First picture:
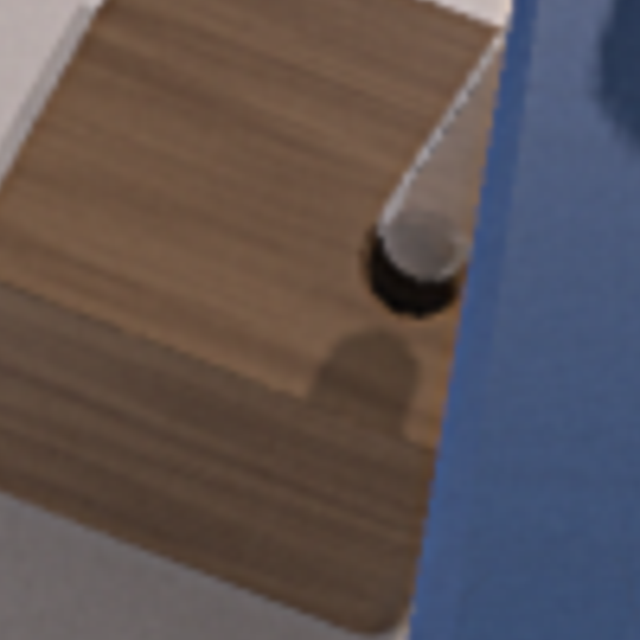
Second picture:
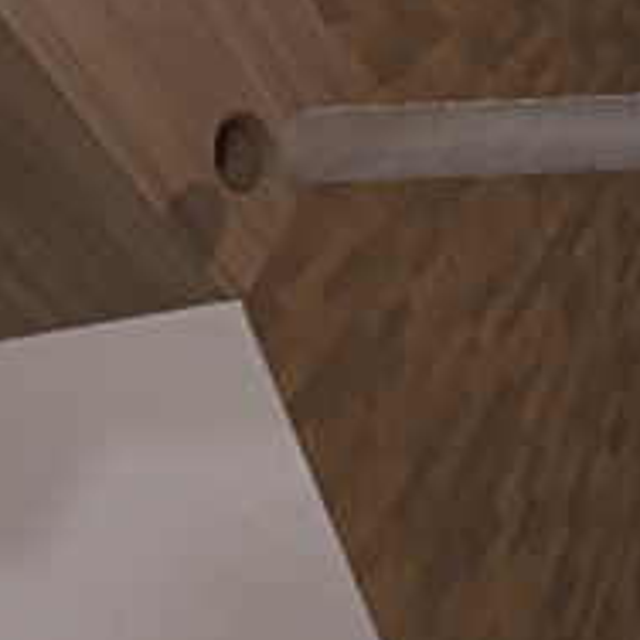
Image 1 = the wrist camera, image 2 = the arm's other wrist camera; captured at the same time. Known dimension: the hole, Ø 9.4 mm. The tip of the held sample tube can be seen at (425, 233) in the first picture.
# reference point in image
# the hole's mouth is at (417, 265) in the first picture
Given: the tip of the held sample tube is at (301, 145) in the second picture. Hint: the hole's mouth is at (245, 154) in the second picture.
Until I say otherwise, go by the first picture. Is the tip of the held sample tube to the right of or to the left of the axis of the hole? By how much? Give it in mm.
0.3 mm left

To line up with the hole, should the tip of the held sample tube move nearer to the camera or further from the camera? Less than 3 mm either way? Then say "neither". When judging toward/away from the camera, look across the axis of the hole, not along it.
neither

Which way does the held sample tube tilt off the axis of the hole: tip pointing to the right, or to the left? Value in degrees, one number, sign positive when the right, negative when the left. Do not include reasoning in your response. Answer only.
-7

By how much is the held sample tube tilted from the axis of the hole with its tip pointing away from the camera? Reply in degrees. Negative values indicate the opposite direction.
4

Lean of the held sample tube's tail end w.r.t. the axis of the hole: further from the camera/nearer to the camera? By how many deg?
4 degrees nearer
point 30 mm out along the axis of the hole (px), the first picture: (472, 107)
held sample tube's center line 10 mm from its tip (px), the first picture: (454, 194)
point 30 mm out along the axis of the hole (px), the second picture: (477, 111)
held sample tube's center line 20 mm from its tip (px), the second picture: (460, 139)
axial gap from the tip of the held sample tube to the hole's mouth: 7.7 mm
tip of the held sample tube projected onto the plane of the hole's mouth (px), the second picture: (242, 156)
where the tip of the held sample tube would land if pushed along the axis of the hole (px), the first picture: (412, 270)
